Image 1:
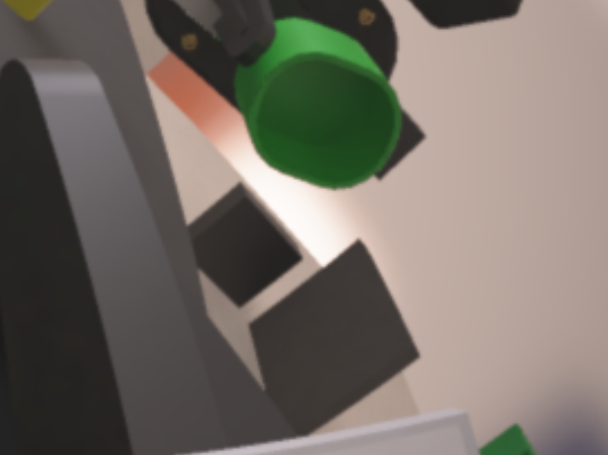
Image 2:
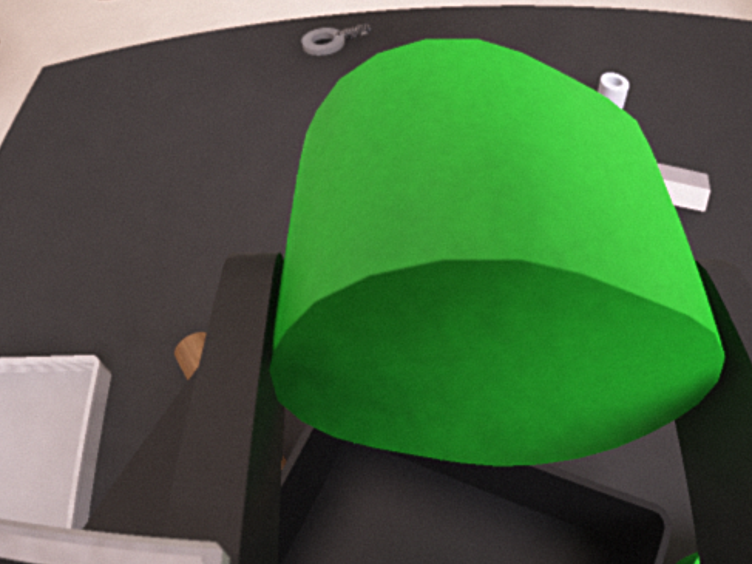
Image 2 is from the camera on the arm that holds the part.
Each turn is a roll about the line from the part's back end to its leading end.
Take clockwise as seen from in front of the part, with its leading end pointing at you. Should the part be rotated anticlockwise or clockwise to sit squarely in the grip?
Clockwise

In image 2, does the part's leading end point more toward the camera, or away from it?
Away

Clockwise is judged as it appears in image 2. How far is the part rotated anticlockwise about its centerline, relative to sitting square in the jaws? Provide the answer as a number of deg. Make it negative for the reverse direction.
-23

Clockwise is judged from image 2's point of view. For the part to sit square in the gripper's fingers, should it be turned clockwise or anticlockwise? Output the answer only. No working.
Anticlockwise
